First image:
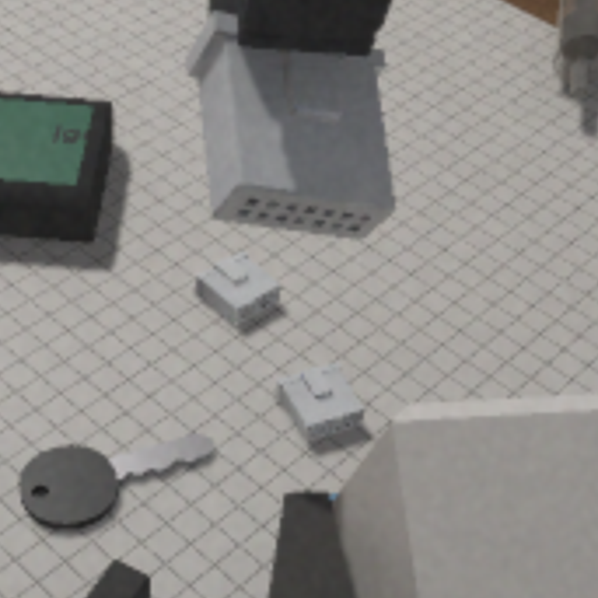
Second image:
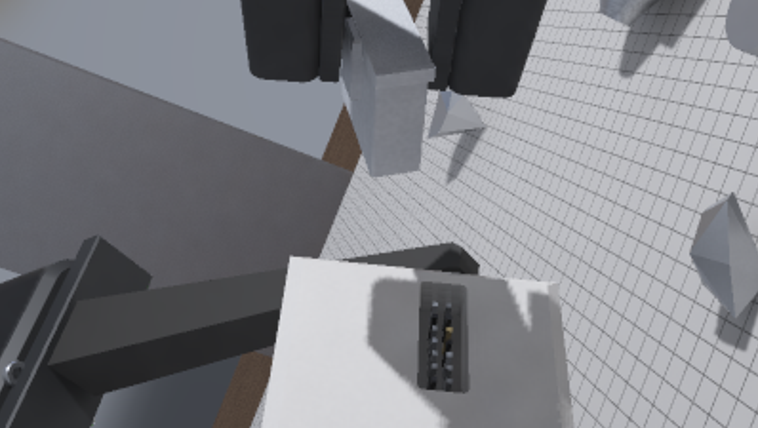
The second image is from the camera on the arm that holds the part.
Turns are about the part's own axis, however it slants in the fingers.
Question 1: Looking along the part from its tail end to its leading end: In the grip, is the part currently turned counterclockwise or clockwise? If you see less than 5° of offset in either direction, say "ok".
Counterclockwise
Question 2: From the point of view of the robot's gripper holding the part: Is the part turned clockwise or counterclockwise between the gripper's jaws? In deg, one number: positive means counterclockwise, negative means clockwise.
16.6
